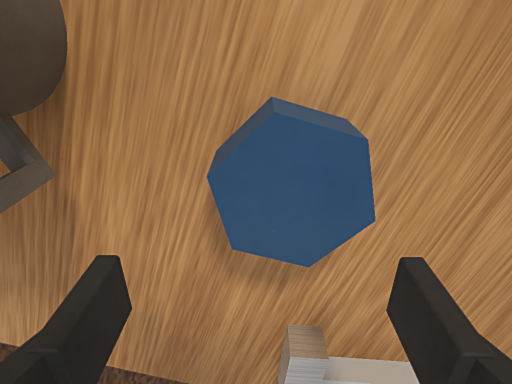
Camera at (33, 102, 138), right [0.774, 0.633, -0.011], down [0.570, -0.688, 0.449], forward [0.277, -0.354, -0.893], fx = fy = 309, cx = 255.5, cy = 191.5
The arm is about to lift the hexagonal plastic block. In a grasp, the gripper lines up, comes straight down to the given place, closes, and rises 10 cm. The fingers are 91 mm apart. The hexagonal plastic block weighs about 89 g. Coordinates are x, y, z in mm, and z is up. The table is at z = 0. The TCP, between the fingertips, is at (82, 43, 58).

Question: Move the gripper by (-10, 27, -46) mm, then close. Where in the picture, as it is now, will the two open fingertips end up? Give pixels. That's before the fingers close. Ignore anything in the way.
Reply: (175, 161) and (384, 162)

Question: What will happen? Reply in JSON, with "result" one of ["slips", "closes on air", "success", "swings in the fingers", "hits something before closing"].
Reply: {"result": "success"}
